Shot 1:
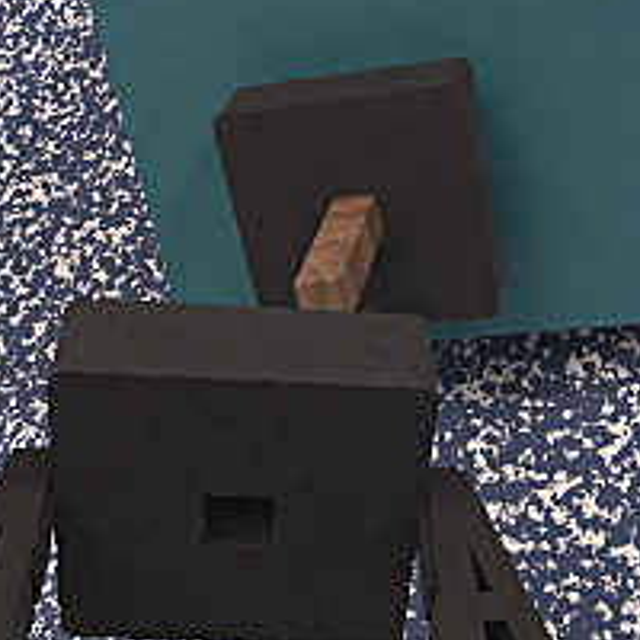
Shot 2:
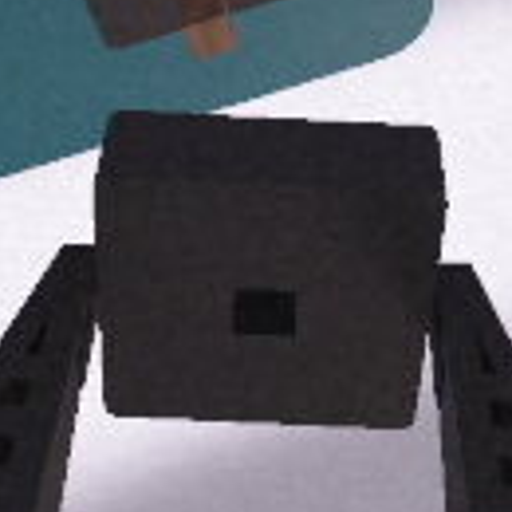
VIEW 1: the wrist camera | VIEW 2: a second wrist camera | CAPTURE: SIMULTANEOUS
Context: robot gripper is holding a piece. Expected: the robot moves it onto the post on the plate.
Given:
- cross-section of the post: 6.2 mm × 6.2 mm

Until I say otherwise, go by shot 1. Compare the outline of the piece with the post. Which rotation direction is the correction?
Counterclockwise
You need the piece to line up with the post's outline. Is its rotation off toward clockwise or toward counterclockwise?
It's off toward clockwise.
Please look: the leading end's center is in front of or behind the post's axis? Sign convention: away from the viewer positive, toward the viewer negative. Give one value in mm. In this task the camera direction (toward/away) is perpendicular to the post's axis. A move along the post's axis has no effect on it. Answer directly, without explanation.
-1.6
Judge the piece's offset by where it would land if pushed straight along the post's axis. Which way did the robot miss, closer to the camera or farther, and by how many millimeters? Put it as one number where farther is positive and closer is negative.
-1.6 mm
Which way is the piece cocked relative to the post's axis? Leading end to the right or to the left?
left
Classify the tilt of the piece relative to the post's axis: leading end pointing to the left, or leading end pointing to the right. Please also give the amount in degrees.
14 deg left
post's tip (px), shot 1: (322, 303)
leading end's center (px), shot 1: (241, 442)
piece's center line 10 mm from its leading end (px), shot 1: (237, 509)
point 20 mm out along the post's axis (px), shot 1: (288, 385)
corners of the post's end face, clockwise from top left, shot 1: (294, 284), (340, 280), (349, 322), (304, 326)
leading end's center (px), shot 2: (268, 240)
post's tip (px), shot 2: (209, 38)
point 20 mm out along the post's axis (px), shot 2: (232, 138)
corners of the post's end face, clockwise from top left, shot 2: (181, 29), (224, 15), (236, 48), (193, 61)
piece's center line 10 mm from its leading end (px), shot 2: (265, 301)
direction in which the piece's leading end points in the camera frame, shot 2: [0.01, -0.57, 0.82]
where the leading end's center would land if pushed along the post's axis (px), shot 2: (222, 49)
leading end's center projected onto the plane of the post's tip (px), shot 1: (309, 286)
